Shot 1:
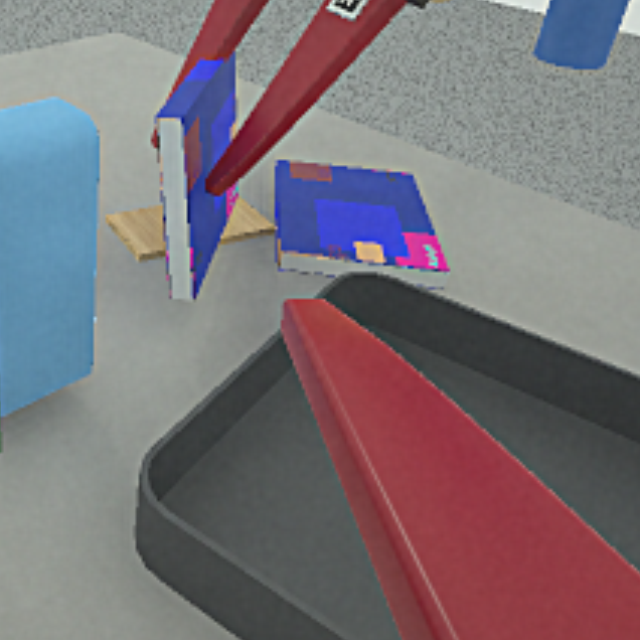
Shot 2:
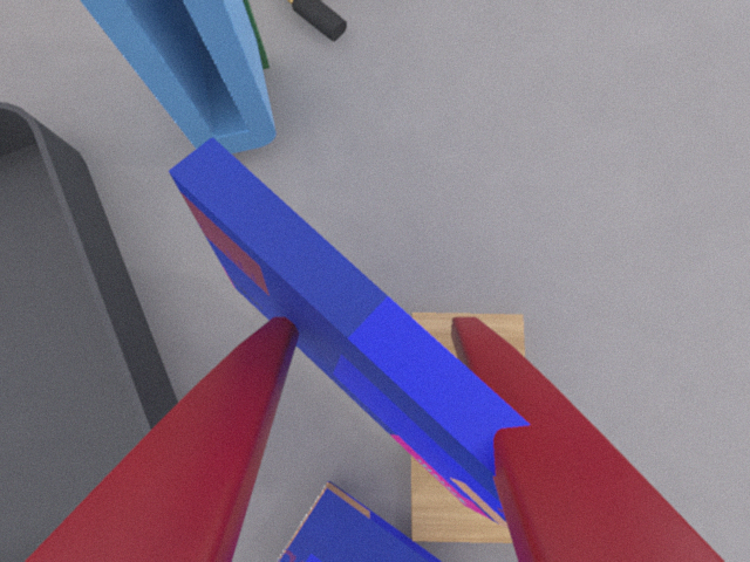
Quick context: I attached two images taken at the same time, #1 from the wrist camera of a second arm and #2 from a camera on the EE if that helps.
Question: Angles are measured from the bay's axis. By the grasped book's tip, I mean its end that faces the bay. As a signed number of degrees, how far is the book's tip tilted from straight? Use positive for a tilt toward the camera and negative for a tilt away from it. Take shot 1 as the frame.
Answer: +29°
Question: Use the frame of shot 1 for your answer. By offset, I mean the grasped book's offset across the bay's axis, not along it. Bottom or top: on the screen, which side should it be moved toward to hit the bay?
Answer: top
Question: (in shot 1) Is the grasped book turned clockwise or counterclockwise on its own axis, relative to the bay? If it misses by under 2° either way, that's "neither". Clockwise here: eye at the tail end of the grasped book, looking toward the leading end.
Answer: clockwise
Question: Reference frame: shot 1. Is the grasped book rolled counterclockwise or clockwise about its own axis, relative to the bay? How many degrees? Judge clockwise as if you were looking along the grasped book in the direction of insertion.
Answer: clockwise, 9°
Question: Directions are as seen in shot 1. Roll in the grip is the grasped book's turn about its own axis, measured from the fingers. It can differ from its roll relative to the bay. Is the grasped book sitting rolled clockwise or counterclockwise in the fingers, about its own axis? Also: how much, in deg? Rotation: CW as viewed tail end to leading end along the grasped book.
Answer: clockwise, 11°
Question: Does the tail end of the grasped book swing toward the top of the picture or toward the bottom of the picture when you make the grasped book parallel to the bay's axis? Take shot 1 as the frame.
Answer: down
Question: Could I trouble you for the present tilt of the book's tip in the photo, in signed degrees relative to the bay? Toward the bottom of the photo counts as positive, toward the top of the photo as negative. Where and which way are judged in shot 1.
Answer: +19°
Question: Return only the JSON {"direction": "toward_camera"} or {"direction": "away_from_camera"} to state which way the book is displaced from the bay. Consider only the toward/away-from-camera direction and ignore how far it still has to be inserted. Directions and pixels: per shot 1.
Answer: {"direction": "away_from_camera"}
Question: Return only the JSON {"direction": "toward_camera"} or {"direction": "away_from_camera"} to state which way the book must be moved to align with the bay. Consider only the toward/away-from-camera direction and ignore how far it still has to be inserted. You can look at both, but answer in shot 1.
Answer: {"direction": "toward_camera"}
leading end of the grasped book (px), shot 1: x=176, y=213
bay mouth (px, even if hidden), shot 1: x=70, y=244
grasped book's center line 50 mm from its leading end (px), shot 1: x=202, y=166
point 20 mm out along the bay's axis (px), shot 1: x=113, y=228
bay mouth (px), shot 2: x=190, y=62
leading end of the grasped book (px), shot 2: x=225, y=232
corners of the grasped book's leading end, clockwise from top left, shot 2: x=169, y=169, x=209, y=137, x=255, y=266, x=234, y=285
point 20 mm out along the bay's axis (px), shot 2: x=201, y=122
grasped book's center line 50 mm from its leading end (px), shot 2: x=355, y=353
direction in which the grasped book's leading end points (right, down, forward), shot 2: [-0.74, -0.67, 0.10]
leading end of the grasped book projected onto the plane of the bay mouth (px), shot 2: x=195, y=70
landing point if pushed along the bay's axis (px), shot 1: x=70, y=252
